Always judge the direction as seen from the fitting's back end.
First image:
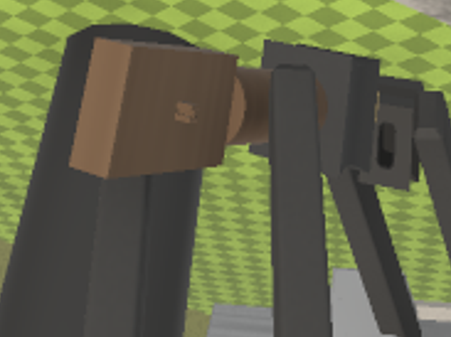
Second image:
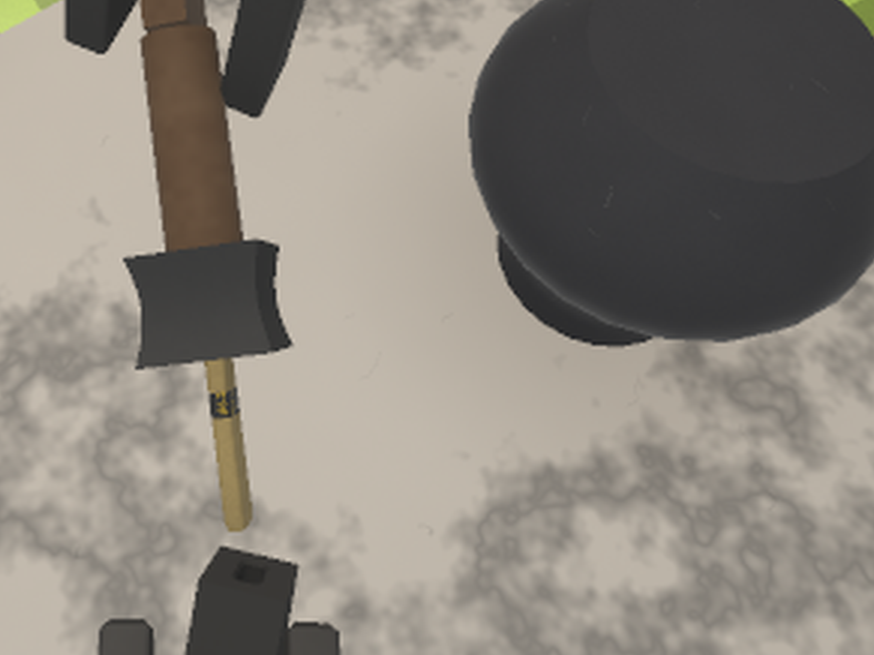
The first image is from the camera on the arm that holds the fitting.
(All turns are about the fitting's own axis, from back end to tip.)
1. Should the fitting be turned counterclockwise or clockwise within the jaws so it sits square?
counterclockwise
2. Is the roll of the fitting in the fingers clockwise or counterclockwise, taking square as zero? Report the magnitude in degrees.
clockwise, 10°
